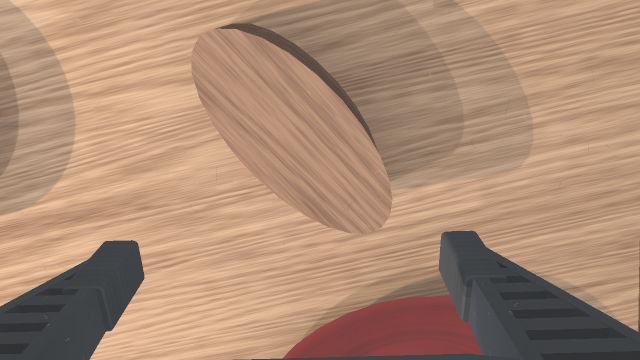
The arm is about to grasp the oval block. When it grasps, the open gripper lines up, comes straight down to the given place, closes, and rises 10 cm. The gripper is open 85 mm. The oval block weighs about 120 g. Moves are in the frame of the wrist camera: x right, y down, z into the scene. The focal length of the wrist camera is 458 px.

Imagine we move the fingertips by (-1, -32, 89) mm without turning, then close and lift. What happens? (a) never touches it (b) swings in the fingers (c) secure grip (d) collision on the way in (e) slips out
c

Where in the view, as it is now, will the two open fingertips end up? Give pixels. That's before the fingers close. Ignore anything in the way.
(211, 160) and (388, 155)
